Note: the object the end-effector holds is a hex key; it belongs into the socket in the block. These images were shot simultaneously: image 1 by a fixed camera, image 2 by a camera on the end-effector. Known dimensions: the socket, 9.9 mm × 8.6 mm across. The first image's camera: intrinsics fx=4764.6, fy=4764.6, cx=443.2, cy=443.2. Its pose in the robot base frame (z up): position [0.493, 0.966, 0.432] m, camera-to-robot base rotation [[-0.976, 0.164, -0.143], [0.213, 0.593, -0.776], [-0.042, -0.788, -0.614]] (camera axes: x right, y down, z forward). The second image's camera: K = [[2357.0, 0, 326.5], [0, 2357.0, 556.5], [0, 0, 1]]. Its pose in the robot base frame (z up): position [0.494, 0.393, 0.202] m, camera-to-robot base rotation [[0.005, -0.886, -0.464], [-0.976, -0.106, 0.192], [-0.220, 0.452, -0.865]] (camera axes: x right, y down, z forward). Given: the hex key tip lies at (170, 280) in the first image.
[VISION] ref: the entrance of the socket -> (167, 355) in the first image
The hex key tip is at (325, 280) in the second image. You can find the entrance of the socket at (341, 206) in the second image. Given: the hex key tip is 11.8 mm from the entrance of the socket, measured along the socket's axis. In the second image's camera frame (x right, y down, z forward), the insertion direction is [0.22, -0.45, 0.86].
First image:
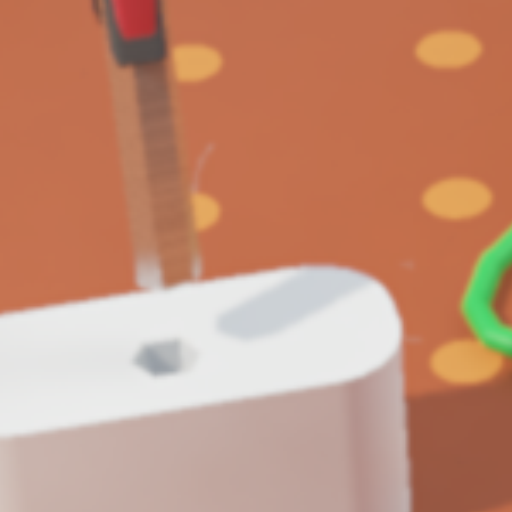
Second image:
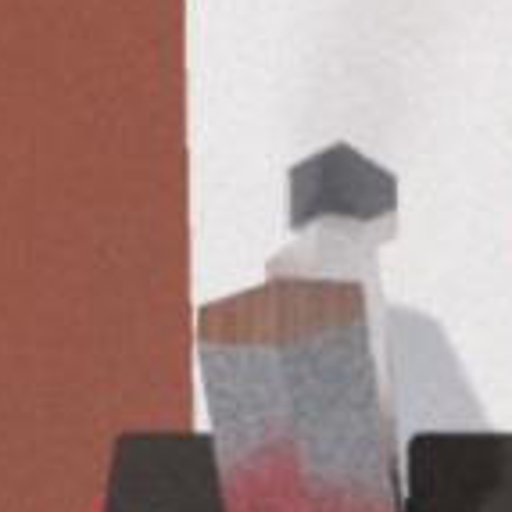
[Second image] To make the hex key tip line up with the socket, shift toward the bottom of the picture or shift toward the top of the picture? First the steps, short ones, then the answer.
Tip at (325, 280), socket at (341, 206)
Gap along the axis ≈ 11.8 mm
Pushed straight in, it lands at (359, 227)
Its miss has a component of 19.7 px toward the bottom of the picture
Scale that way ≈ 12.27 px/mm
Offset = 19.7 / 12.27 = 1.6 mm
Answer: up

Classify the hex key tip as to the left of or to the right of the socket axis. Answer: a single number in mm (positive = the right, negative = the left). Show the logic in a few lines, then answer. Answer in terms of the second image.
Tip at (325, 280), socket at (341, 206)
Gap along the axis ≈ 11.8 mm
Pushed straight in, it lands at (359, 227)
Its miss has a component of 17.7 px to the right
Scale that way ≈ 12.63 px/mm
Offset = 17.7 / 12.63 = 1.4 mm
Answer: 1.4

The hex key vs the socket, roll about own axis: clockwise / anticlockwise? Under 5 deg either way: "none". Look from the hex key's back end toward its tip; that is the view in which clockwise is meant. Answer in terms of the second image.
anticlockwise

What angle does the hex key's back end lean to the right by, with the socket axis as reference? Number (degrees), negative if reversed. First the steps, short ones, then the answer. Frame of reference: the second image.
Tip at (325, 280)
30 mm back along its center line: (331, 450)
If it were straight, that would be at (220, 449)
The difference has a component of 109.1 px to the right
At about 15.68 px/mm, that's 109.1 / 15.68 = 7.0 mm
Its back end leans asin(7.0 / 30) = 13° that way, so its tip points to the left
Answer: 13
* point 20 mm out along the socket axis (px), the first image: (156, 240)
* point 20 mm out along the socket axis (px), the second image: (280, 298)
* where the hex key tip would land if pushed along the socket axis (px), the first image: (177, 348)
